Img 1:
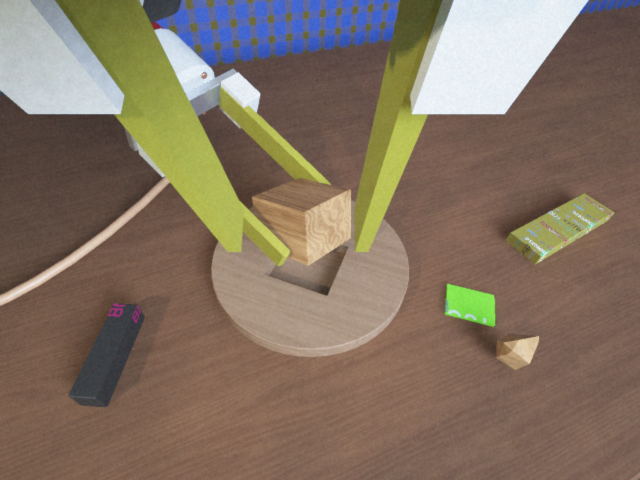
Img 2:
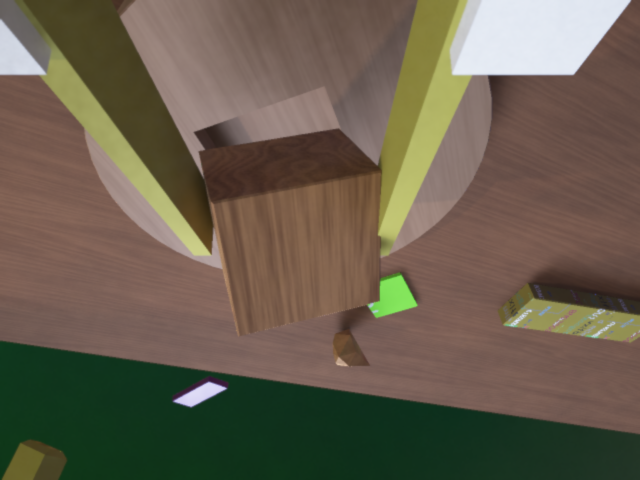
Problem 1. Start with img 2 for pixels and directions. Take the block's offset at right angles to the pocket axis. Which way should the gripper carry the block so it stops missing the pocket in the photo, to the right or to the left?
It should carry it to the right.

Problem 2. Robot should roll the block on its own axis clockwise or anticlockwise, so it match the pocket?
anticlockwise

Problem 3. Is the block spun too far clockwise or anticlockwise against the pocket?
clockwise

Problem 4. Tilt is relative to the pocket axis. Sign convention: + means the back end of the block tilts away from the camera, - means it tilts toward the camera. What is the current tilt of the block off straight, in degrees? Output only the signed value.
-17

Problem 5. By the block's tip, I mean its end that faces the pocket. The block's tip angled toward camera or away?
away

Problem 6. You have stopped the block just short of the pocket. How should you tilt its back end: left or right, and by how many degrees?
Left, 12°
